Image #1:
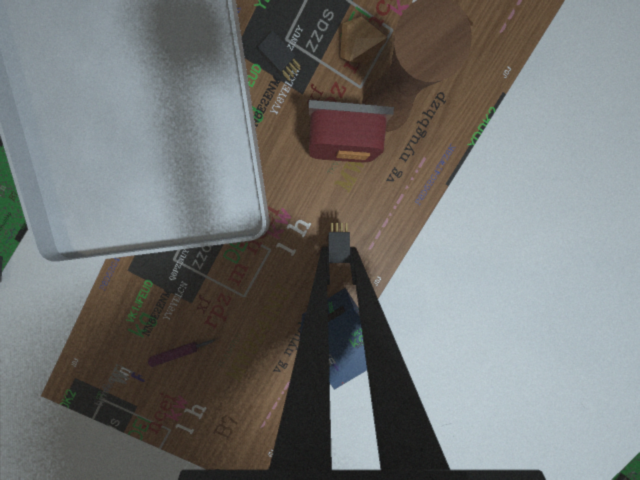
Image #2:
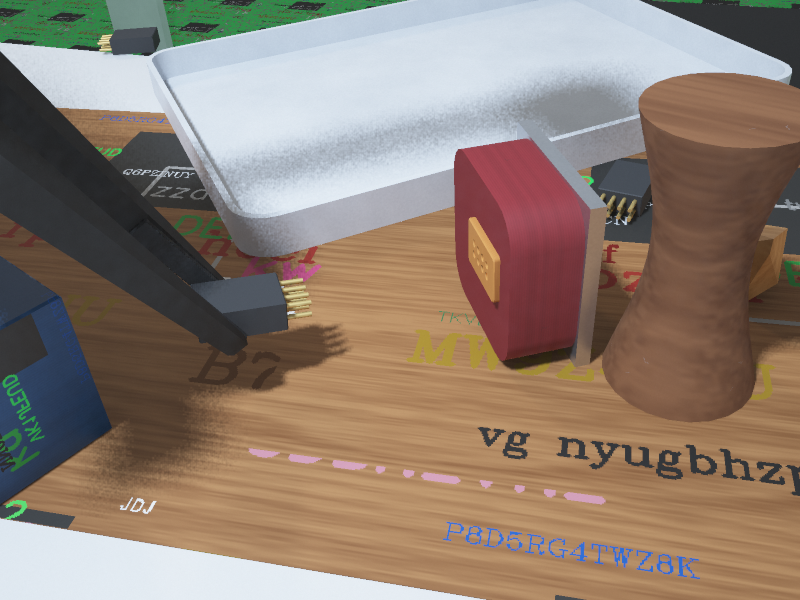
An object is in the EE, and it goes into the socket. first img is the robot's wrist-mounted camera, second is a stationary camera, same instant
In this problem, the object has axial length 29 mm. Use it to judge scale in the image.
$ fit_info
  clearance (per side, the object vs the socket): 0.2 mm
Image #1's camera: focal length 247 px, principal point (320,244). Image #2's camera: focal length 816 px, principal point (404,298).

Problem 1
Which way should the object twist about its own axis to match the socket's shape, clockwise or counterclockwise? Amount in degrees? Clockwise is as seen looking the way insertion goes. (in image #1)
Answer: 2 degrees clockwise

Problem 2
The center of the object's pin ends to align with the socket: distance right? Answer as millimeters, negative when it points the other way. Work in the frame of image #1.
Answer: +5.7

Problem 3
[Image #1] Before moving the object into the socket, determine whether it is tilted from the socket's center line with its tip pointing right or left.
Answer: Left

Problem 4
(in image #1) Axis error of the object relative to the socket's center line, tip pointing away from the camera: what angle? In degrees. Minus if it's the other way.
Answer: +5

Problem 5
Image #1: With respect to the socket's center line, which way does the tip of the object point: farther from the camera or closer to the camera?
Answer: Farther

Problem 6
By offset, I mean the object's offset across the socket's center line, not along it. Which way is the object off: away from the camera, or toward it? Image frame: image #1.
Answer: away
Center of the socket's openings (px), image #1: (352,156)
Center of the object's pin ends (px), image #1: (339,223)
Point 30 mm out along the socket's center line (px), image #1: (348,201)
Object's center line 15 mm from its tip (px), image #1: (339,243)
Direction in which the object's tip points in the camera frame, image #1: [0.00, -1.00, -0.05]
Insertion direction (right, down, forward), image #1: [0.07, -0.99, -0.14]
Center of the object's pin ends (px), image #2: (307,296)
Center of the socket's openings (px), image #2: (480,259)
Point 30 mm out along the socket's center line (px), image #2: (367,280)
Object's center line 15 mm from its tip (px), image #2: (249,305)
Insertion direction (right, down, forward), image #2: [0.97, -0.18, 0.16]
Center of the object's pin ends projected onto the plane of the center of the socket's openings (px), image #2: (474,265)
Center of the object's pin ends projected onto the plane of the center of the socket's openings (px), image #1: (344,158)

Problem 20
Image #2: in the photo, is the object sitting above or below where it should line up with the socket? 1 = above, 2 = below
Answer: 2

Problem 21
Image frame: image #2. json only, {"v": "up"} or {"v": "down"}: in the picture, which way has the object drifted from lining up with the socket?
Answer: {"v": "down"}
